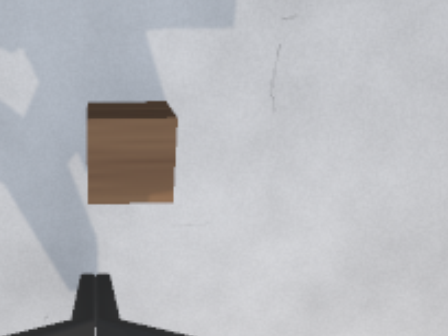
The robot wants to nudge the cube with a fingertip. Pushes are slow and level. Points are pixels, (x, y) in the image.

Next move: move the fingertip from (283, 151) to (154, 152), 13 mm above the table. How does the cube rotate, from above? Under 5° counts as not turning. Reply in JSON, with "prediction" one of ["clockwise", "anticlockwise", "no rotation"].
{"prediction": "no rotation"}

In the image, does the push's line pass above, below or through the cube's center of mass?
Through it

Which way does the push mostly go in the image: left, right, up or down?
left
